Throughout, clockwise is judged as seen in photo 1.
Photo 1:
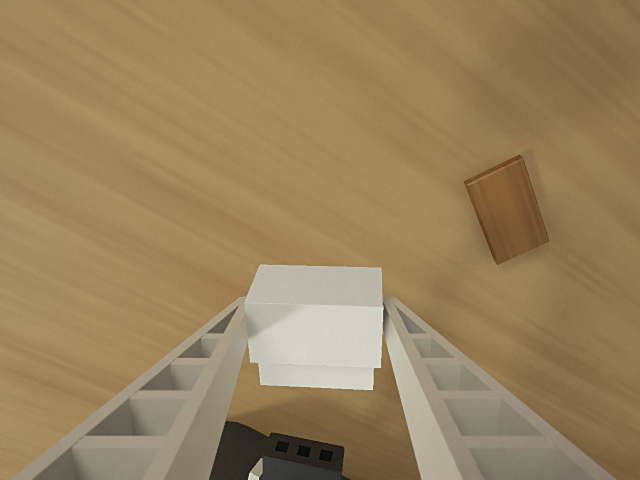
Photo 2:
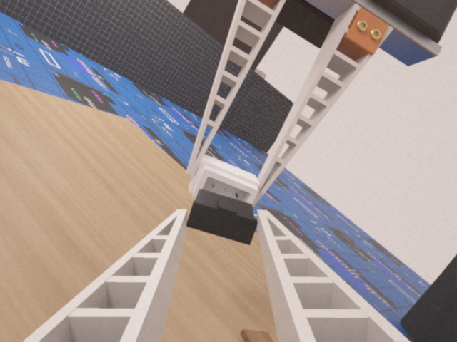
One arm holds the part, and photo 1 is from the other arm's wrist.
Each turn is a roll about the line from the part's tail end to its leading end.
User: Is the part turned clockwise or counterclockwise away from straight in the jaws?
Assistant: counterclockwise
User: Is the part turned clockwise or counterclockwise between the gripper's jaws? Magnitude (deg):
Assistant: counterclockwise, 17°
